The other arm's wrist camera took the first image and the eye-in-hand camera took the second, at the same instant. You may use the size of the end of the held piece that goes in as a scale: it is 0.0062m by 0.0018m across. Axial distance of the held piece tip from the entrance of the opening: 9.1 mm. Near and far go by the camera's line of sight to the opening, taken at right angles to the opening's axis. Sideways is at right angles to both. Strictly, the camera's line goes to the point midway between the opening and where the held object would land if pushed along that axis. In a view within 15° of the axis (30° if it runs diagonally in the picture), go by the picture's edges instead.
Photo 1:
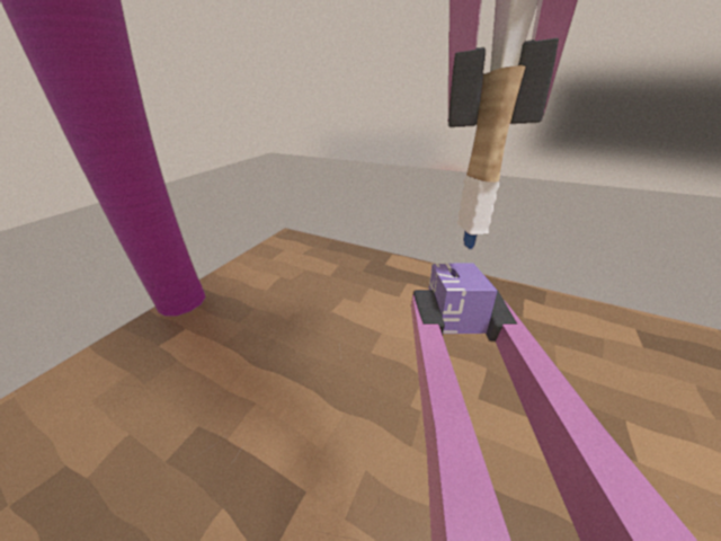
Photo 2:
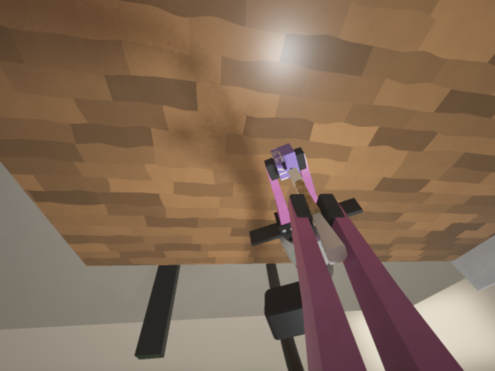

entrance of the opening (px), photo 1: [453, 272]
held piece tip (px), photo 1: [467, 246]
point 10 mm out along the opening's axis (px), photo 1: [458, 244]
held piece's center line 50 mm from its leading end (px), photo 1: [507, 47]
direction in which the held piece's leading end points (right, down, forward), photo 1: [0.00, 0.88, 0.47]
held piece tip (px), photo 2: [291, 170]
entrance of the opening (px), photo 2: [284, 165]
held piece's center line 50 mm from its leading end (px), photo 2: [320, 224]
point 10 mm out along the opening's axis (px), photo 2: [287, 172]
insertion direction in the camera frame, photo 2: [-0.06, -0.56, 0.83]
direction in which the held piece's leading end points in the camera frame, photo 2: [-0.06, -0.56, 0.82]
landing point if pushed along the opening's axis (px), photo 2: [288, 164]
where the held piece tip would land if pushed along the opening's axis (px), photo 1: [463, 272]
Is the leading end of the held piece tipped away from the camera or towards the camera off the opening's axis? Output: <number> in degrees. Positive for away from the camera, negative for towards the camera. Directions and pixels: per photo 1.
+1
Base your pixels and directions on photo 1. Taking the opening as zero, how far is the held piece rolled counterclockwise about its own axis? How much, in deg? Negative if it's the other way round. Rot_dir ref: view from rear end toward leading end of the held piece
+5
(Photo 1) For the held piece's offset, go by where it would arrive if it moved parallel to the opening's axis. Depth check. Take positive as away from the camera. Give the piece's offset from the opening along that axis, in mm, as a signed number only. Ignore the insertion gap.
+1.4
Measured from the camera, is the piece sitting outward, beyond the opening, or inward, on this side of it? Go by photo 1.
Outward
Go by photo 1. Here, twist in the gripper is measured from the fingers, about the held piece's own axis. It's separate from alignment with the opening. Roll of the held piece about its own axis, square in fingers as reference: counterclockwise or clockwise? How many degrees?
counterclockwise, 26°
